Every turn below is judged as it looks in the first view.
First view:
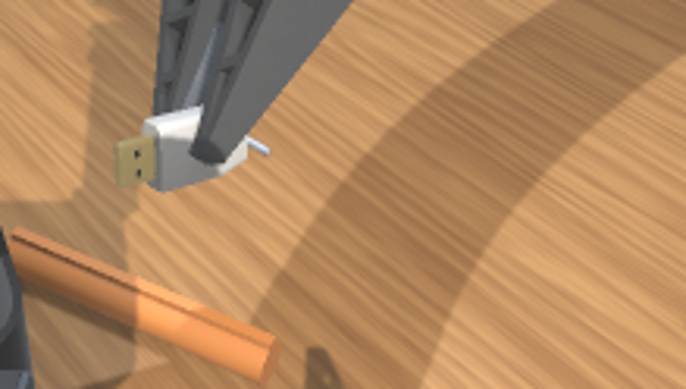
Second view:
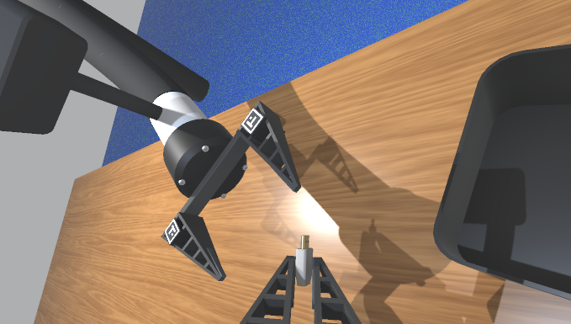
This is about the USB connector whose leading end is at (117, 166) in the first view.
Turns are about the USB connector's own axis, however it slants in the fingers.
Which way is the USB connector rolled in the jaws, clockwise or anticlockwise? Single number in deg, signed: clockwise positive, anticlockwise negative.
+20.2
